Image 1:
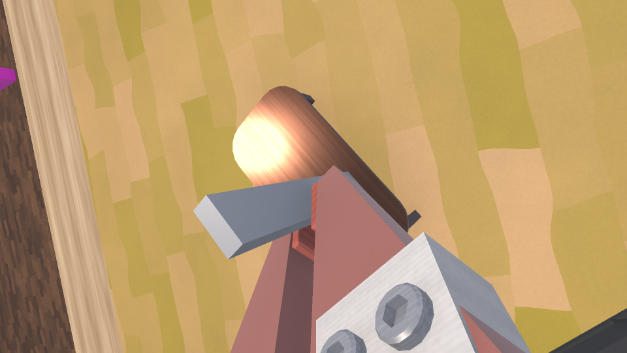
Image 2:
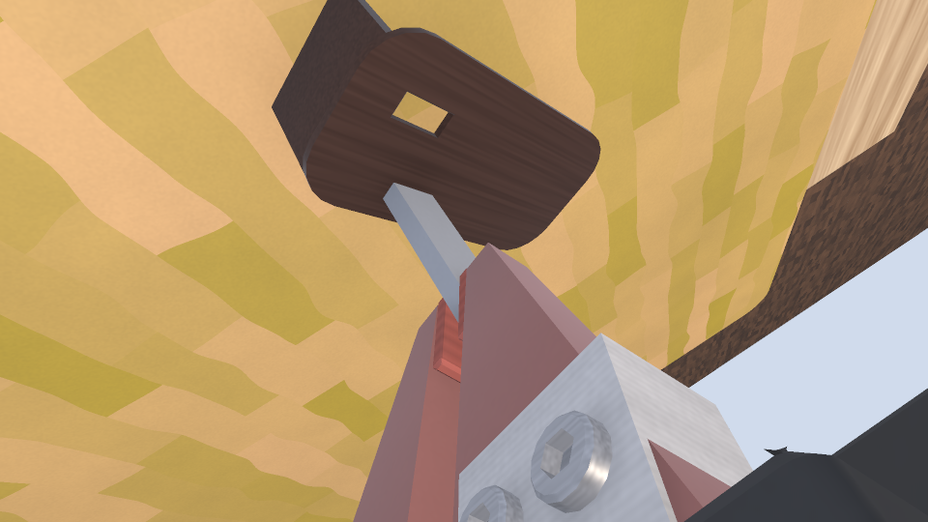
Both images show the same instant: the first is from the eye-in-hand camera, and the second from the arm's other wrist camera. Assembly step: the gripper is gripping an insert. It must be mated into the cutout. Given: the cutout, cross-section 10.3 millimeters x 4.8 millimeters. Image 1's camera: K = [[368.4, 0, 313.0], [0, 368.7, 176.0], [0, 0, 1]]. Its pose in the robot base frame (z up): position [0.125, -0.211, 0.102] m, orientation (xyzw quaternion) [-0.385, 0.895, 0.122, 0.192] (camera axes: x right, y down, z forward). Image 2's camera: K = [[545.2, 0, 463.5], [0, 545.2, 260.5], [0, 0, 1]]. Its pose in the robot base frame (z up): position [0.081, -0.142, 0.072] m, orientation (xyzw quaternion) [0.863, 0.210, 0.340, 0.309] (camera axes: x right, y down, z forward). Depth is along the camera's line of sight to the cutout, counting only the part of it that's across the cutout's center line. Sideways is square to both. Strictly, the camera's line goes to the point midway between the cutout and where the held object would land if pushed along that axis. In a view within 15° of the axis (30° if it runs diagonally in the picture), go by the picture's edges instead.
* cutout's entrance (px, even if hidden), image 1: [336, 233]
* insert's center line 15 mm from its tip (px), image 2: [444, 252]
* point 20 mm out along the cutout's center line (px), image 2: [482, 190]
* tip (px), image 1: [353, 187]
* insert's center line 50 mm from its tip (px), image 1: [251, 217]
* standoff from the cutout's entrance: 1.1 mm
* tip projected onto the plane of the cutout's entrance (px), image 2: [405, 193]
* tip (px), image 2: [408, 196]
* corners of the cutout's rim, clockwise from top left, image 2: [407, 92], [454, 115], [438, 138], [391, 118]
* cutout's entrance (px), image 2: [423, 116]
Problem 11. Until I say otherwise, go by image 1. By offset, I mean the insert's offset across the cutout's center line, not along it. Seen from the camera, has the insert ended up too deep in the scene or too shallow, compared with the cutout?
Too shallow
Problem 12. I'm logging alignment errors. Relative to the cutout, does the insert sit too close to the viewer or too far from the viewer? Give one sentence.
It sits too close to the viewer.
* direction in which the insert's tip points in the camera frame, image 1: [0.44, -0.07, 0.90]
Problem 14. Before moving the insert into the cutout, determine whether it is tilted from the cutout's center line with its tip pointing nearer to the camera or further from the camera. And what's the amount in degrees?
0 degrees
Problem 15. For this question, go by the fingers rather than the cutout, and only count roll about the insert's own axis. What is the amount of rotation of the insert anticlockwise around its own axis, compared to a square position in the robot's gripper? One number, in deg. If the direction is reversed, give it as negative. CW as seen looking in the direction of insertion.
0
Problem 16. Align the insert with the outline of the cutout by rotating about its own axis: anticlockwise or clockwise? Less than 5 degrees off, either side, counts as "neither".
neither
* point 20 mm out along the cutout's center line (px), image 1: [305, 250]
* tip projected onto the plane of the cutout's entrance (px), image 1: [355, 187]
